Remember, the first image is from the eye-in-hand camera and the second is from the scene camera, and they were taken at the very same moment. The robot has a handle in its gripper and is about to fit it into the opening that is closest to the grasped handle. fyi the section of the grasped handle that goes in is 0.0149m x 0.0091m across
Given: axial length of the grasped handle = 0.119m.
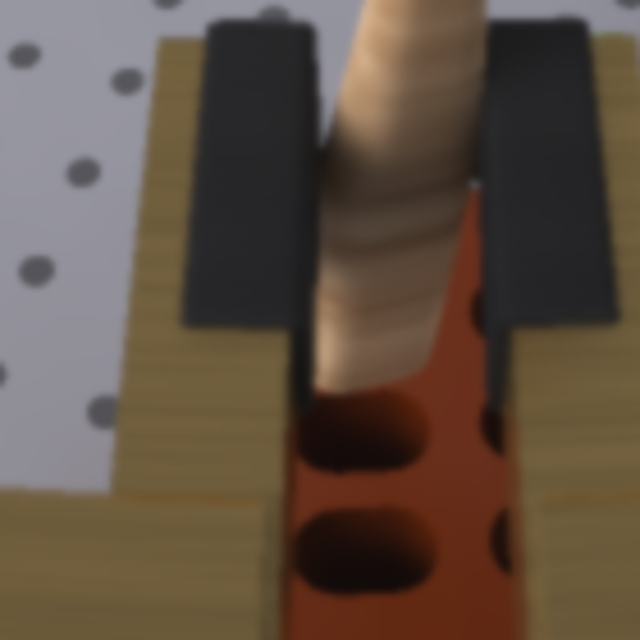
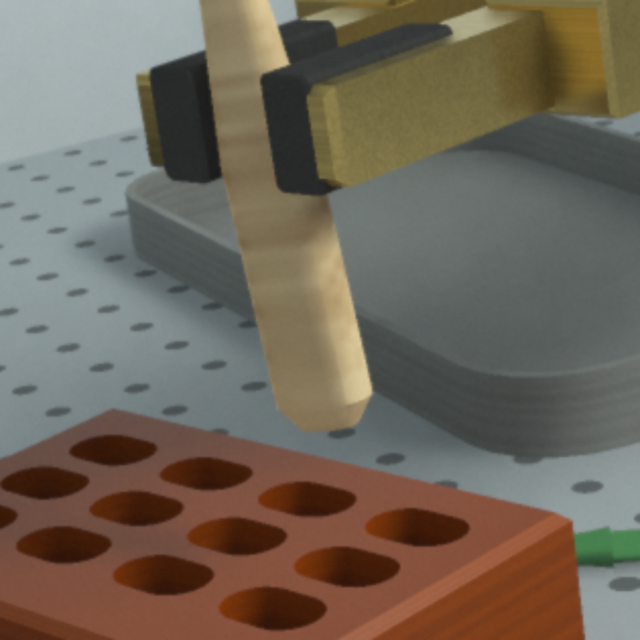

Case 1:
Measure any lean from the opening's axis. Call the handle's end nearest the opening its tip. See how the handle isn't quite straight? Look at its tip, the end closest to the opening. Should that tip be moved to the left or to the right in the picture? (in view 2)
Left
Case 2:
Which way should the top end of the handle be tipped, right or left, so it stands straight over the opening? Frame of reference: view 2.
It should be tipped right.
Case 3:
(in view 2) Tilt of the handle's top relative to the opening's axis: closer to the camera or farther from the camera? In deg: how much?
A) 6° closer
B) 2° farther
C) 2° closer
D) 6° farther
D
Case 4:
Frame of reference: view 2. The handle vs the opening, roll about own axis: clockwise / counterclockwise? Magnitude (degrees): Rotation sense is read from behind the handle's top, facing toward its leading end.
counterclockwise, 17°
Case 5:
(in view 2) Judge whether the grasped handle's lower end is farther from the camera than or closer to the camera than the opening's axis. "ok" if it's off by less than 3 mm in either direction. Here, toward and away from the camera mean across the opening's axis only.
ok
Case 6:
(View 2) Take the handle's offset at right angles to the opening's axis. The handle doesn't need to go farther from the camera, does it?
No, it doesn't.
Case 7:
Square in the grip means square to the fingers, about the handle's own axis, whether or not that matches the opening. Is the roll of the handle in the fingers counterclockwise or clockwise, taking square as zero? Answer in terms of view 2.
counterclockwise
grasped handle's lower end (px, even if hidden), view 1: (362, 365)
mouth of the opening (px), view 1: (360, 431)
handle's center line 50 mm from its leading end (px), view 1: (408, 106)
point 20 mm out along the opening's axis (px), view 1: (351, 359)
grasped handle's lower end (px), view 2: (330, 425)
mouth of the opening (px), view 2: (346, 566)
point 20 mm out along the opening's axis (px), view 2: (329, 441)
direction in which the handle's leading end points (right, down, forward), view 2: [0.23, 0.96, 0.17]
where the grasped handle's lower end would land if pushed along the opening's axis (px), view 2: (348, 560)
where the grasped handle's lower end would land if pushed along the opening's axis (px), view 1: (371, 444)
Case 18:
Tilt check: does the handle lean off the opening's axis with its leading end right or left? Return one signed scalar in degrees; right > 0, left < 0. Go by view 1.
-7
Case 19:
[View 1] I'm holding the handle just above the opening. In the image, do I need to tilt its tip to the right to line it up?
Yes
